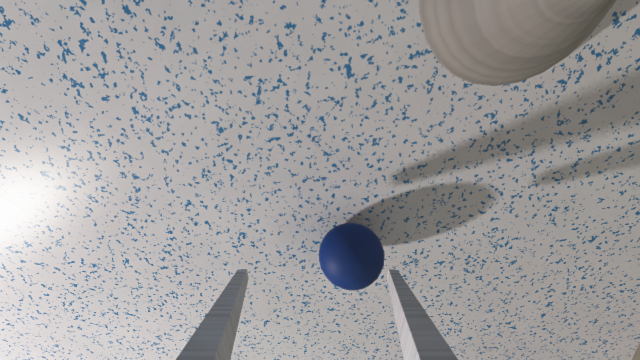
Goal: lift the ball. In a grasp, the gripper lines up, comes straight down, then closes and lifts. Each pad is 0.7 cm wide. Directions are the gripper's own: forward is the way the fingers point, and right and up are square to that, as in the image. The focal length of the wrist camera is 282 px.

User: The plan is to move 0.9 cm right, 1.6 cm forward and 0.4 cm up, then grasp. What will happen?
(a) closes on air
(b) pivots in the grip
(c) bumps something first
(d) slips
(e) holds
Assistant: d

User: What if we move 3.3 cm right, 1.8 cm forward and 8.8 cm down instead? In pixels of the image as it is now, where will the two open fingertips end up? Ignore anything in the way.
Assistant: (314, 343) and (412, 343)

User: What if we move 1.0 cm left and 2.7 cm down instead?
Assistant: (234, 309) and (362, 309)
